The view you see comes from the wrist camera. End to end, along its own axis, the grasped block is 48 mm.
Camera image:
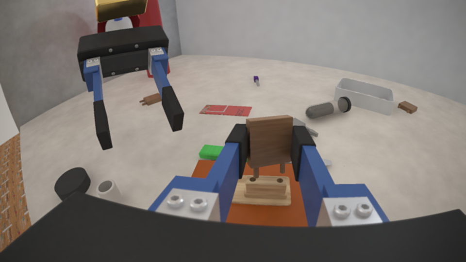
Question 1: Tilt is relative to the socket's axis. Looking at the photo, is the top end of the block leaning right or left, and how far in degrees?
Left, 2°
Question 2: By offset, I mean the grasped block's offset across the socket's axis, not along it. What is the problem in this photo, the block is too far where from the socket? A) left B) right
B
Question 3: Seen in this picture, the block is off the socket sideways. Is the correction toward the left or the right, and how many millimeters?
Toward the left, 3 mm
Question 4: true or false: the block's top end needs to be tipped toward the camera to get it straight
true
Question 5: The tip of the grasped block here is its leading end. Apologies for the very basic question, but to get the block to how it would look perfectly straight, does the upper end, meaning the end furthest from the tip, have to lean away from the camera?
No
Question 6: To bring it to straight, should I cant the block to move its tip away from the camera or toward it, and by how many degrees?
Tip away from the camera, 15°
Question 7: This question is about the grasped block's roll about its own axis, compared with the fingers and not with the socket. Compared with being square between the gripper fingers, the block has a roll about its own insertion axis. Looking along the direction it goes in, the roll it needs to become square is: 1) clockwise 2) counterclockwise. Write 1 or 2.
1
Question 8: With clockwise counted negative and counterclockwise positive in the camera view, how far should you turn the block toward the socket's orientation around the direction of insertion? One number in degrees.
-23°
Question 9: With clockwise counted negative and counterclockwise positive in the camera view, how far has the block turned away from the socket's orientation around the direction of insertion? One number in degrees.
+23°
